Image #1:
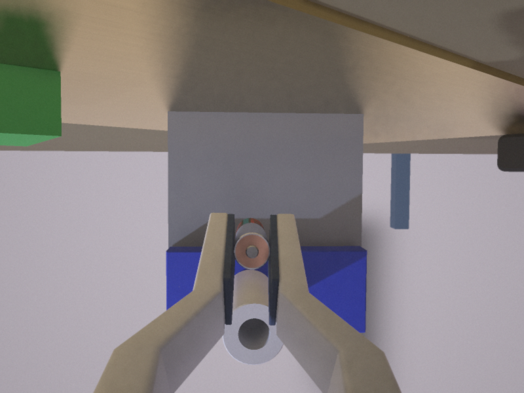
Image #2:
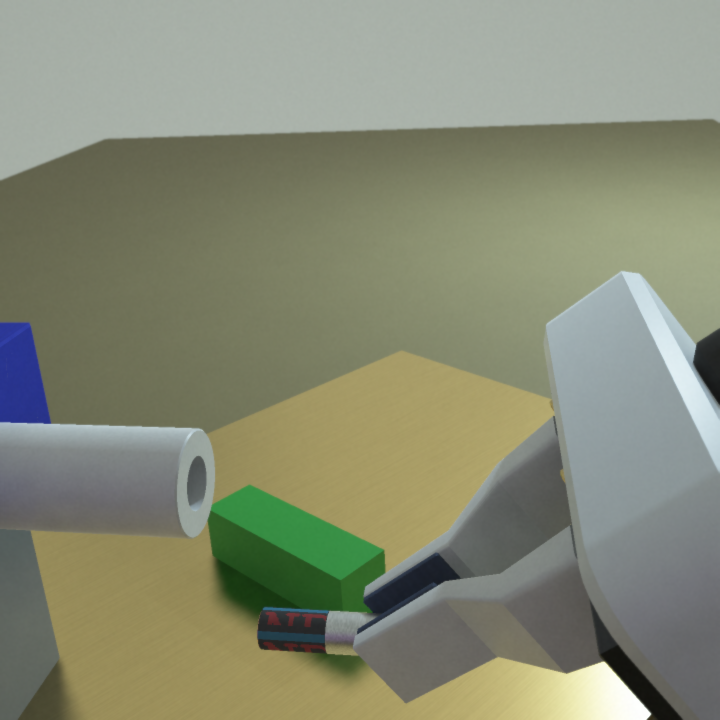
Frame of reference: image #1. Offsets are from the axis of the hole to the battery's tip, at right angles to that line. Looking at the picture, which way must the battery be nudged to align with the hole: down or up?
Down
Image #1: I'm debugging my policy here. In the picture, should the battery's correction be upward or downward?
Downward
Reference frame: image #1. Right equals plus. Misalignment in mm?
-1.8 mm
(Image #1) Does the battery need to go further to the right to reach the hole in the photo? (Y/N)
Y
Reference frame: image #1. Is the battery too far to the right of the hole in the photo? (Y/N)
N
